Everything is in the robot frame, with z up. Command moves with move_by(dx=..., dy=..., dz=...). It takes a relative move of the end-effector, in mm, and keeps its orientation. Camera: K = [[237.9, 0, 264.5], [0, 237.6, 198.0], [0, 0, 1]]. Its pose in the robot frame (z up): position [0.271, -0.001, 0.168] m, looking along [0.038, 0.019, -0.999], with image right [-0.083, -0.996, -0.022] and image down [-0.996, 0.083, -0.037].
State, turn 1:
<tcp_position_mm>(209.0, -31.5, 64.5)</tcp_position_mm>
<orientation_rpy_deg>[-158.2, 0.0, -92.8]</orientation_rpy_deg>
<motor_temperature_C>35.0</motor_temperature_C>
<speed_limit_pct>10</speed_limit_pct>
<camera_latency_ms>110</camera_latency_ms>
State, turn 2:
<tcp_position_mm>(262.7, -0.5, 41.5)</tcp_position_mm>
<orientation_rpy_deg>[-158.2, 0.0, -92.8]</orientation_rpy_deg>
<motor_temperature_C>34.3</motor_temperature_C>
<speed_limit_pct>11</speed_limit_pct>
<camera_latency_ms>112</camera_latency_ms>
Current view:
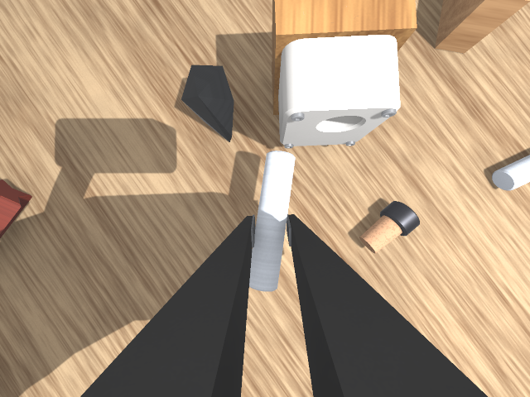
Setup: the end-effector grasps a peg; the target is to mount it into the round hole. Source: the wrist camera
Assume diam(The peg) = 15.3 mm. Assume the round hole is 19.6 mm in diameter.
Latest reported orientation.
[-158.2, 0.0, -92.8]
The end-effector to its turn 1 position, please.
move_by(dx=-53.7, dy=-31.0, dz=23.0)
